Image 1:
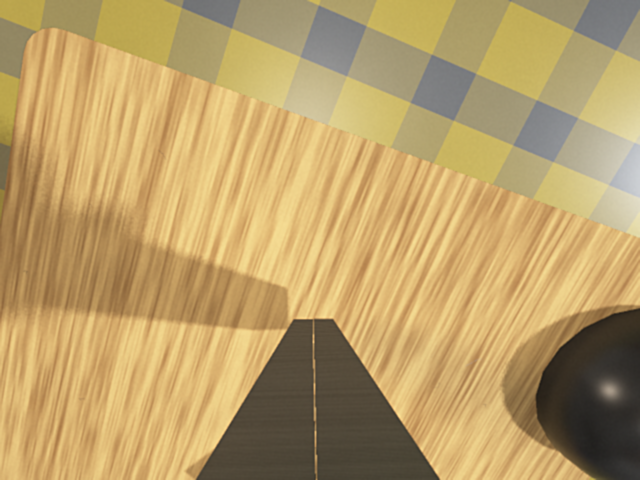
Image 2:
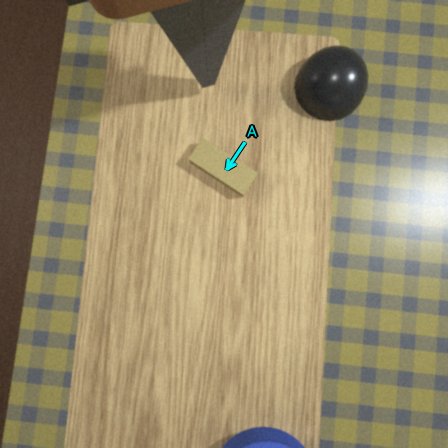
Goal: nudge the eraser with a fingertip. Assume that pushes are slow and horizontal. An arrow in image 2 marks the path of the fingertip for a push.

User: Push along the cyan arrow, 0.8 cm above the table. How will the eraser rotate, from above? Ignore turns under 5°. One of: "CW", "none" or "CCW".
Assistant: CW
